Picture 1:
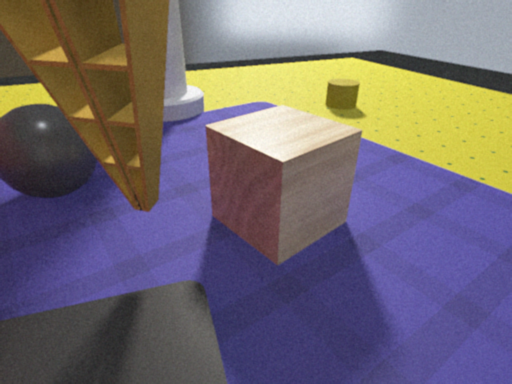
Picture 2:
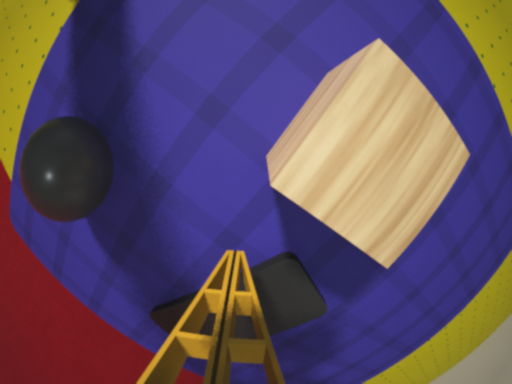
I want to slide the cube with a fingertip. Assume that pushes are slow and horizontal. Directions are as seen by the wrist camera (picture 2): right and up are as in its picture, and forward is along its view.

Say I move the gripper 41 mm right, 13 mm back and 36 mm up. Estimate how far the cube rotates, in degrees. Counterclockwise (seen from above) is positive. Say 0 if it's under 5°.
0

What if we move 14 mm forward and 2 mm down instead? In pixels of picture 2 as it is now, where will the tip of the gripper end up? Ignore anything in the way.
(238, 253)

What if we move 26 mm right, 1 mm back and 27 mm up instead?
(290, 202)
